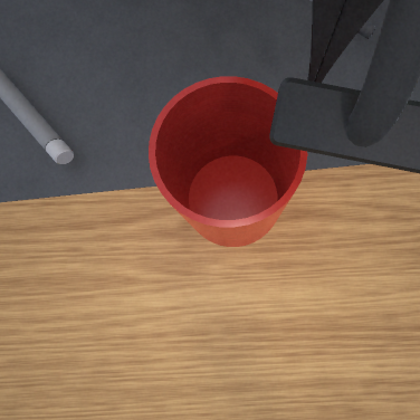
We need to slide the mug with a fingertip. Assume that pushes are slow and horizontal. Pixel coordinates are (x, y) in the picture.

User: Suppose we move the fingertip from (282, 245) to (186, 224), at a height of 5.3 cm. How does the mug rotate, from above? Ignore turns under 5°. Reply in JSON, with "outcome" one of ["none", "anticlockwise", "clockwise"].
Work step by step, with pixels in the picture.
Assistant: In the picture, it goes mostly left.
The center of mass is at (238, 178). Projected to the push's height, it's at (238, 172).
The push's line passes below the center of mass.
Pushing left, below the center of mass, turns it clockwise.
Answer: {"outcome": "clockwise"}
